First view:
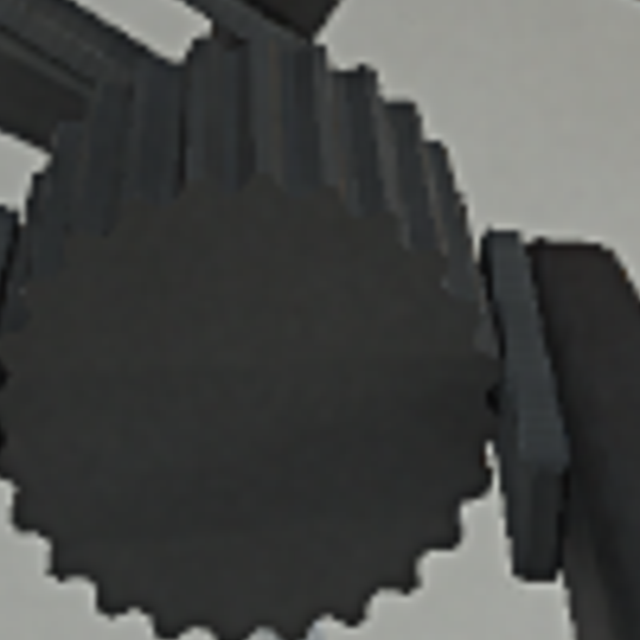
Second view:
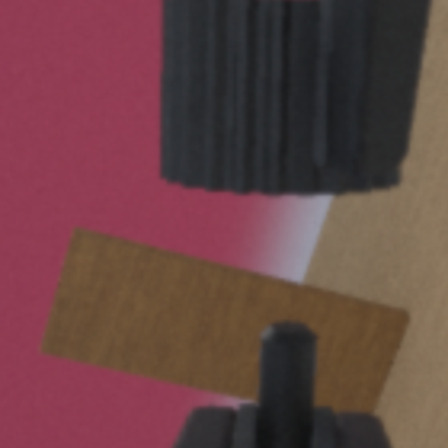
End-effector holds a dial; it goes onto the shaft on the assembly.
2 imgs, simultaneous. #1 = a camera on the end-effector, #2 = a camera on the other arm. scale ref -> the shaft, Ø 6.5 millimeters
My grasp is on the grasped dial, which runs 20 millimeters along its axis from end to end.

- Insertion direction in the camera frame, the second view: [-0.04, 0.99, 0.12]
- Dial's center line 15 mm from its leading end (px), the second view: (284, 43)
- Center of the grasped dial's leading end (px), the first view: (245, 243)
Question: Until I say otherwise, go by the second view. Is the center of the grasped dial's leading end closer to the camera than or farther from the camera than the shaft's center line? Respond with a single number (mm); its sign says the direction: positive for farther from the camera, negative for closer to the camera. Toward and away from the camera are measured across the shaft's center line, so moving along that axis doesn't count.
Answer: -0.3
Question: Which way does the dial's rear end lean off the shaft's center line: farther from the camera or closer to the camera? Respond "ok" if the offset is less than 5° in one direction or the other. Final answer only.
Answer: ok
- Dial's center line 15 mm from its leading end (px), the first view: (246, 369)
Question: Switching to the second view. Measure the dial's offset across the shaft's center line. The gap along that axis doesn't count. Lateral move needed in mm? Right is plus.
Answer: 1.7 mm
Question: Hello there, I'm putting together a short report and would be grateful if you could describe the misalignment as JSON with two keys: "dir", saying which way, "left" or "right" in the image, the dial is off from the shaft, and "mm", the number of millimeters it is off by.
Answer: {"dir": "left", "mm": 1.7}
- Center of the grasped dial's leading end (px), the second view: (280, 178)
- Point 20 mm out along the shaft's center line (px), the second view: (297, 152)
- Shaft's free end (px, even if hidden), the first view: (242, 151)
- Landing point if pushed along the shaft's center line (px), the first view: (251, 129)
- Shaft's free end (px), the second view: (289, 326)
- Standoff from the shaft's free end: 17.1 mm
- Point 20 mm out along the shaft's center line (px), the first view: (233, 291)
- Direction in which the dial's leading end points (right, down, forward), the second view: [-0.03, 1.00, 0.09]
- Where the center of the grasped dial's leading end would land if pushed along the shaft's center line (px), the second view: (274, 326)
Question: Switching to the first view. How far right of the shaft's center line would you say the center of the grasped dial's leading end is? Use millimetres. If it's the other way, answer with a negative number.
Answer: 0.5
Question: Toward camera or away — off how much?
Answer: 1.7 mm toward the camera.
